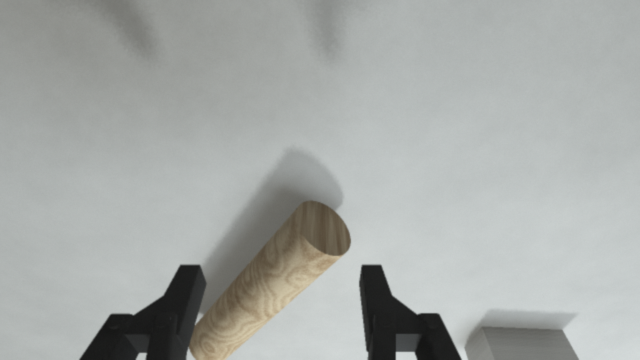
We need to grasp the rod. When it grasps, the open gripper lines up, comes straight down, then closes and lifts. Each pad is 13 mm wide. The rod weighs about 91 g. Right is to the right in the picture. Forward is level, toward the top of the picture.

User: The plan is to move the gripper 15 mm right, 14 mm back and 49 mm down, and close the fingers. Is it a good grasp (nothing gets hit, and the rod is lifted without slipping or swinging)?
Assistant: No
